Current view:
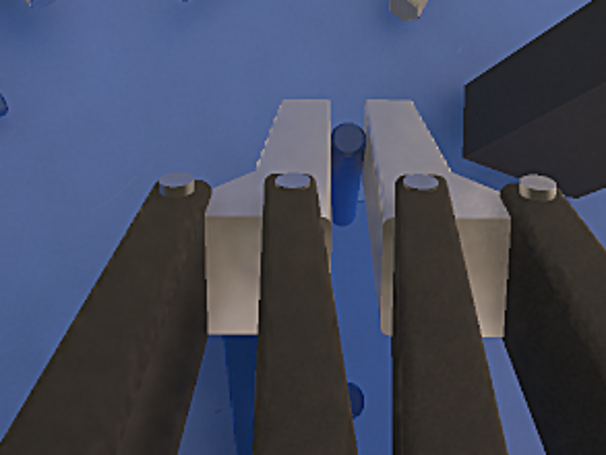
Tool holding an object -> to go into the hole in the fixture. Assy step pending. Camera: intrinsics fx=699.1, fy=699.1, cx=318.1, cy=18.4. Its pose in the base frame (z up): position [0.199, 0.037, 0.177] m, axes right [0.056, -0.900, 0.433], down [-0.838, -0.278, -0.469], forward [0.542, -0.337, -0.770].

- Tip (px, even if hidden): (342, 213)
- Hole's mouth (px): (350, 400)
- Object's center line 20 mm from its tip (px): (344, 187)
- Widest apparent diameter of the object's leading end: 22 px
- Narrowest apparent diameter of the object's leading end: 22 px
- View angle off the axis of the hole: 28°
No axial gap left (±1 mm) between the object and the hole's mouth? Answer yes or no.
No
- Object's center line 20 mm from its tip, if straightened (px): (384, 189)
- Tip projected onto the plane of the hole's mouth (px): (331, 219)
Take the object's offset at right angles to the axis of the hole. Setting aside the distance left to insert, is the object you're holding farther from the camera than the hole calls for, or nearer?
Farther
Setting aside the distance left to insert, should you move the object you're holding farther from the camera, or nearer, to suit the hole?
Nearer
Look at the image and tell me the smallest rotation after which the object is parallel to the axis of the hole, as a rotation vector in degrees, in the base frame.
[26, 2, 0]
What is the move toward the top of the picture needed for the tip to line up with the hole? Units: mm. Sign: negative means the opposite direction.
-37.9
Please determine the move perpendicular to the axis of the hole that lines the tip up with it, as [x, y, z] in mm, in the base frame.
[-38.3, -6.7, 0.0]
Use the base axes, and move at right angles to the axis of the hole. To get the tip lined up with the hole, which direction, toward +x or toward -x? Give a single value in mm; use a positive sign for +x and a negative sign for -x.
-38.3
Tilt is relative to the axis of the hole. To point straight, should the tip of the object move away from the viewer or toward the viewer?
toward
